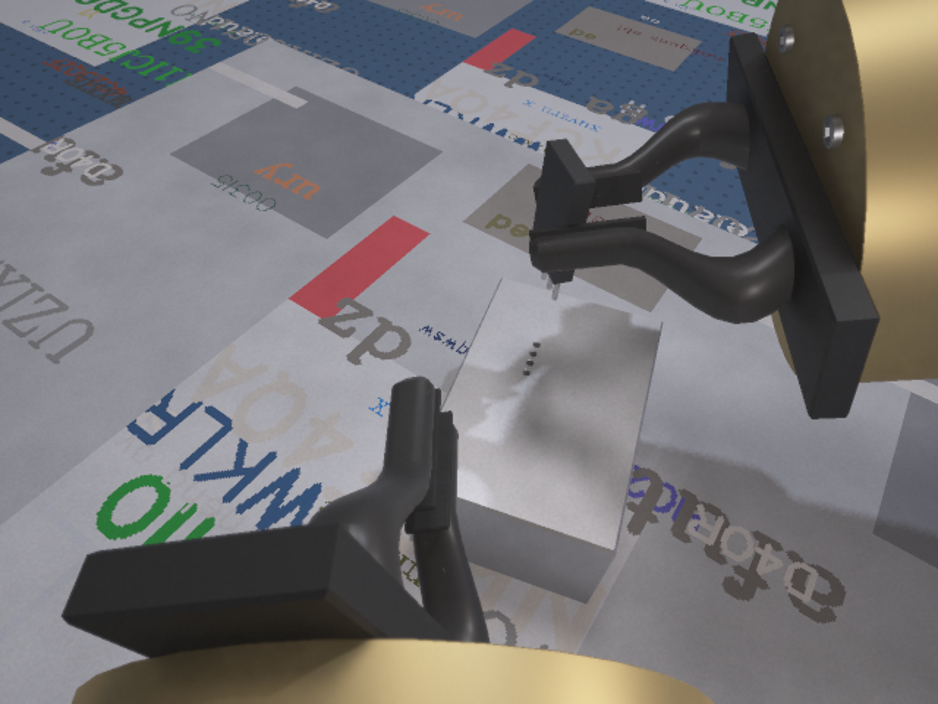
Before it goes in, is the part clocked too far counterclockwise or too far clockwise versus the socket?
counterclockwise

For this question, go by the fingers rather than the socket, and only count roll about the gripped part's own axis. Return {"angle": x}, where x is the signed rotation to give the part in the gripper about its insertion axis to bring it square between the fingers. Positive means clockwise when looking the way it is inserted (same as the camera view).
{"angle": 23}

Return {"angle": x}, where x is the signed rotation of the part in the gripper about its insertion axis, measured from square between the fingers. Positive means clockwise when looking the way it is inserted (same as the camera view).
{"angle": -23}

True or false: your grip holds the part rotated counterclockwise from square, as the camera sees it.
True
